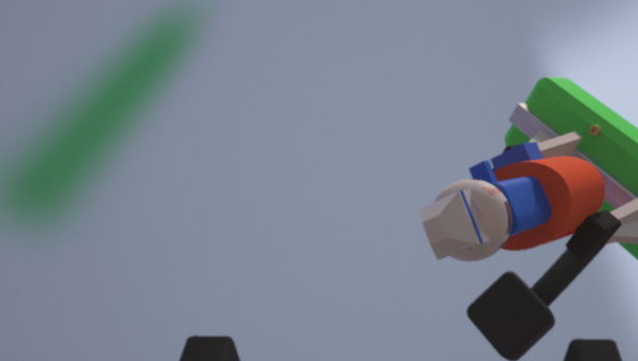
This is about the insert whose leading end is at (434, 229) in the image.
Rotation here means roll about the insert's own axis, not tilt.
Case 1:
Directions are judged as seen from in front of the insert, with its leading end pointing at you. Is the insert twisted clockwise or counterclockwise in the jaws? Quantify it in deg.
28.8° clockwise

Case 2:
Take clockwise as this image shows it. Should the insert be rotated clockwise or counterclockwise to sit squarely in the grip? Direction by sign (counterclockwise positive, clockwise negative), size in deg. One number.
+28.8

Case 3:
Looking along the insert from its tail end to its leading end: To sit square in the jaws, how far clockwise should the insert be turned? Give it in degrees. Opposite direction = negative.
+28.8
